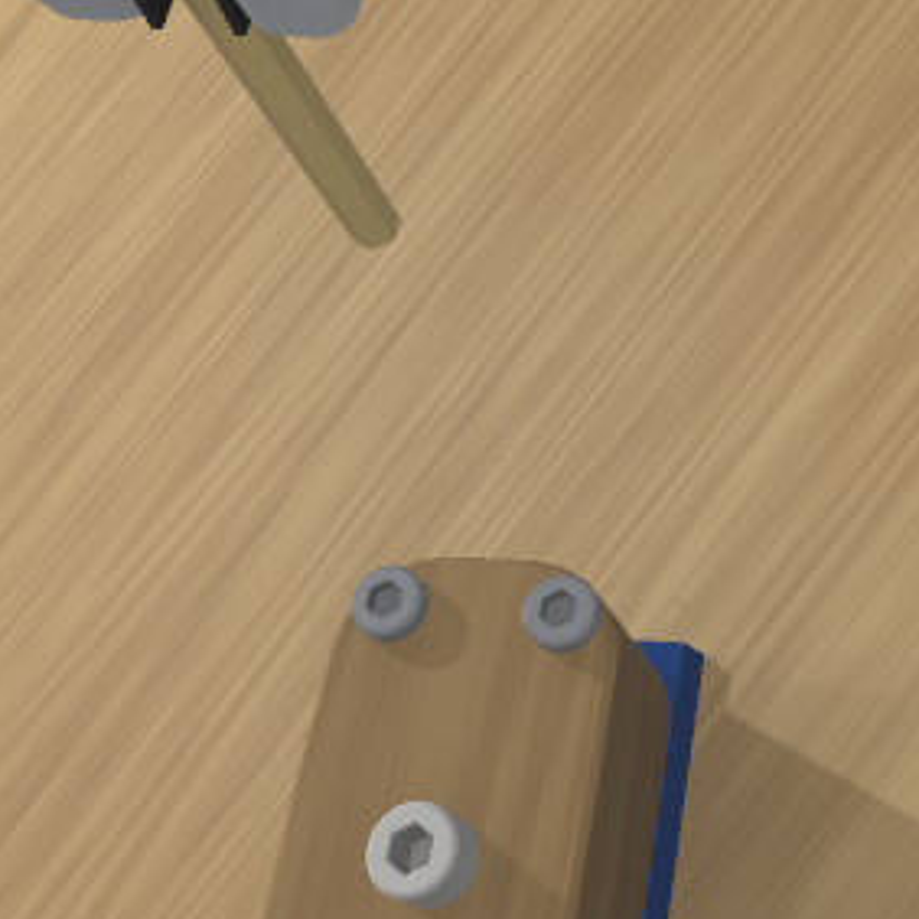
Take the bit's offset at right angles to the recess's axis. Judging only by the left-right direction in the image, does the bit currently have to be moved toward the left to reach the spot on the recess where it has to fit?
Yes

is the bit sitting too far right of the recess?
yes

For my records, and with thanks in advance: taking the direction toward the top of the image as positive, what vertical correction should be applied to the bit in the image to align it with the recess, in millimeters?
-38.7 mm

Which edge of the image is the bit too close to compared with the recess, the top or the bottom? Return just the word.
top

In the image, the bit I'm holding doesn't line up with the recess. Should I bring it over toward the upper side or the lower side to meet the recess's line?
lower
